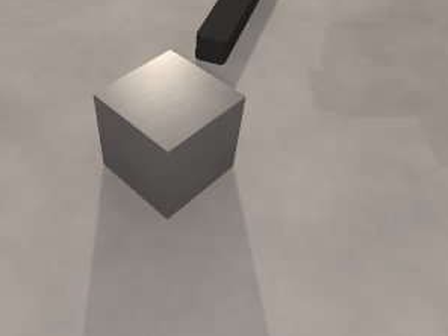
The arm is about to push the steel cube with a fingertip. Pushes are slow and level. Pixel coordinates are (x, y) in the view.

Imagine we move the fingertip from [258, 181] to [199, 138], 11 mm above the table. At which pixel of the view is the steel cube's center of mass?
[168, 133]

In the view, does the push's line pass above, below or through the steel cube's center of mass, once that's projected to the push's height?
Above it

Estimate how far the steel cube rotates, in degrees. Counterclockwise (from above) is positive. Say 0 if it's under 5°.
22
